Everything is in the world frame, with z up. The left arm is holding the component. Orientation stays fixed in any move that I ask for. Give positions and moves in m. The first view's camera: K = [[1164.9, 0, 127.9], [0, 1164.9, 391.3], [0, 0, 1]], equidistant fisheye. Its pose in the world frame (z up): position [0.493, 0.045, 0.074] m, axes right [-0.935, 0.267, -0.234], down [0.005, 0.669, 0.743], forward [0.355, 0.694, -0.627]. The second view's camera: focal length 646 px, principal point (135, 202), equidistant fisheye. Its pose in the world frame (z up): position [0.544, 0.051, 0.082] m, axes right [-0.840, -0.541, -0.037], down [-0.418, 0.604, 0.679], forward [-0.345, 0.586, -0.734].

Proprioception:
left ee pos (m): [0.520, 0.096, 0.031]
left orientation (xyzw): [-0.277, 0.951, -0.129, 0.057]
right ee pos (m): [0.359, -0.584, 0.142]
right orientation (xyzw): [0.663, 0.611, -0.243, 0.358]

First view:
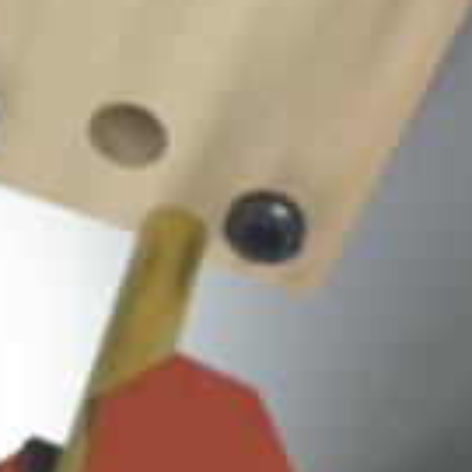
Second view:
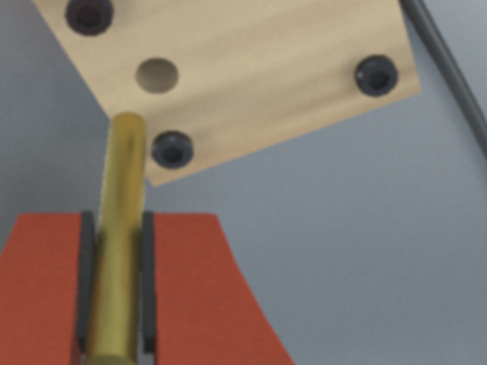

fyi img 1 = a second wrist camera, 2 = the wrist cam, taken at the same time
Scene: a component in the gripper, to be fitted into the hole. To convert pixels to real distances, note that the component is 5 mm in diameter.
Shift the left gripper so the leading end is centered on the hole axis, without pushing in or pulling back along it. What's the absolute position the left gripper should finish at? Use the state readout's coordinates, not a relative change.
[0.521, 0.087, 0.031]

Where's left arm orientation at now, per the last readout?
[-0.277, 0.951, -0.129, 0.057]

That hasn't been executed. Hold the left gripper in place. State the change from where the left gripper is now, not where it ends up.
[0.000, 0.000, 0.000]
